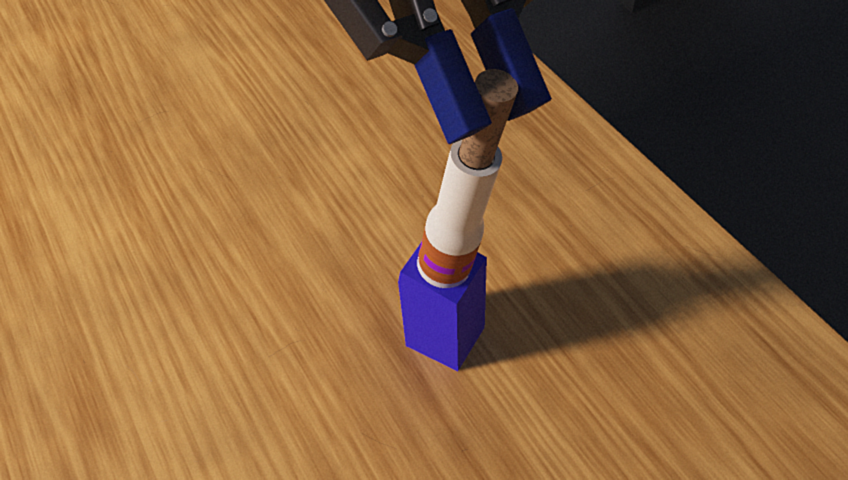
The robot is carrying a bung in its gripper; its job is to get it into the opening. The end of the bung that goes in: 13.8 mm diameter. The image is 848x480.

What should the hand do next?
It's lined up and straight, so slide it straight in.
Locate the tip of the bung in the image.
(476, 154)
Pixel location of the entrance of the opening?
(476, 154)
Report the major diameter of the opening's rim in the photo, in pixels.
38 px
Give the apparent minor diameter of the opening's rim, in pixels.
30 px
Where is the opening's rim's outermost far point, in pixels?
(480, 140)
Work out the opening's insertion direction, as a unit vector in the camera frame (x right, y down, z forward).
[-0.12, 0.52, 0.84]
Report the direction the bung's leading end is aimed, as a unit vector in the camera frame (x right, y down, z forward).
[-0.12, 0.53, 0.84]
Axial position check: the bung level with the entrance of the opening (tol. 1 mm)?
Yes
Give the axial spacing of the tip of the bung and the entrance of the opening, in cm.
0.02 cm
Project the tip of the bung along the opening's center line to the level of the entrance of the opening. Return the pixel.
(476, 154)
